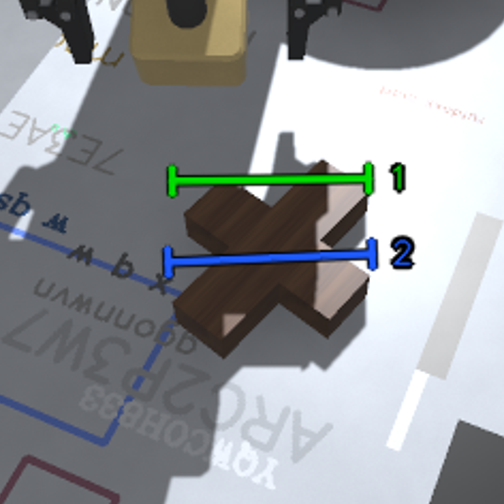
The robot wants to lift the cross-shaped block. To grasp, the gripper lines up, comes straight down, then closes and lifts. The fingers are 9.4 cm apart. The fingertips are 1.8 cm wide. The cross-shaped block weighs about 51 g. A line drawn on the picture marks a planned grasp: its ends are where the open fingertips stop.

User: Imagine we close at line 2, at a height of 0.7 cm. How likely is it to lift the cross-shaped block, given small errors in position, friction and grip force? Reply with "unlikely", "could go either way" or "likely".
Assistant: likely
